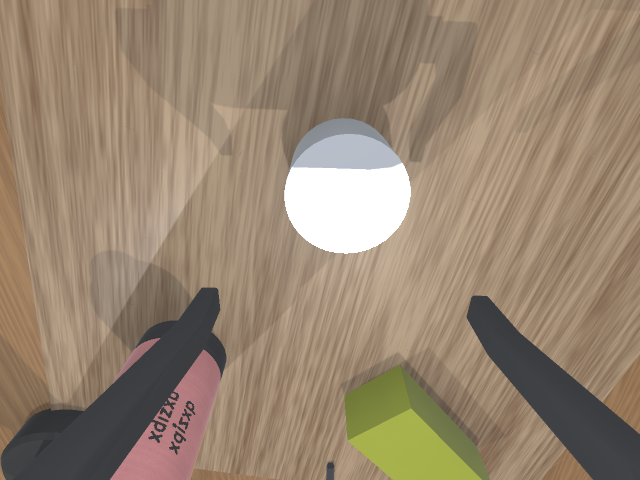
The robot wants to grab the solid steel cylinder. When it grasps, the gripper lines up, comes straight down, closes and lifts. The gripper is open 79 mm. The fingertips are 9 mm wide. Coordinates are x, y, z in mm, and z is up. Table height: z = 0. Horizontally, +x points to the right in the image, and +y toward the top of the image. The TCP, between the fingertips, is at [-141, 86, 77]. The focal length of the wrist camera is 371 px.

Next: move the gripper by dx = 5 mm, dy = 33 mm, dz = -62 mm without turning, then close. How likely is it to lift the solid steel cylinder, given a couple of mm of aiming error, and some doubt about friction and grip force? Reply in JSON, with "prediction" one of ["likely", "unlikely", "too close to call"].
{"prediction": "too close to call"}

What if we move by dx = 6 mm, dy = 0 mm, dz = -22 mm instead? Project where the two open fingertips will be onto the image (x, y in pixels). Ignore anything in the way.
[251, 264] and [464, 271]

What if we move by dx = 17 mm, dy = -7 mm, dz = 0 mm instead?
[274, 317] and [517, 324]

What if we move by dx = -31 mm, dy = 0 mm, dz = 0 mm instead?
[122, 299] and [372, 307]

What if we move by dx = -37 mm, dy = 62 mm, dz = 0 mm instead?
[35, 88] and [362, 100]

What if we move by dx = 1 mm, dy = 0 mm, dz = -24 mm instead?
[236, 262] and [447, 268]

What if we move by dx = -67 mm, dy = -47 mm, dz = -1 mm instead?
[57, 402] and [268, 407]

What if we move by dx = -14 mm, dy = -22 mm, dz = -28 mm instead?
[208, 304] and [401, 310]
